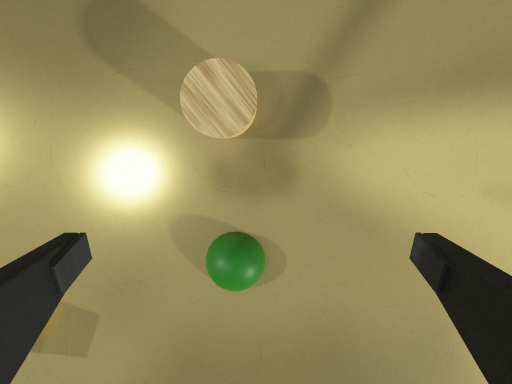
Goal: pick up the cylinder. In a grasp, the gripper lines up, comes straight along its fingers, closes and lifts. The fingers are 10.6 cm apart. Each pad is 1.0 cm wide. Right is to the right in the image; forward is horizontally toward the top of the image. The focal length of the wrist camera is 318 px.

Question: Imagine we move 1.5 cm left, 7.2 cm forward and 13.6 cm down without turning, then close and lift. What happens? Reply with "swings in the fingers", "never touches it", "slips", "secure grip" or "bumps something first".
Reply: secure grip

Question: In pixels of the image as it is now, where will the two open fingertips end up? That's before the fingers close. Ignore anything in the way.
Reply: (157, 88) and (305, 88)
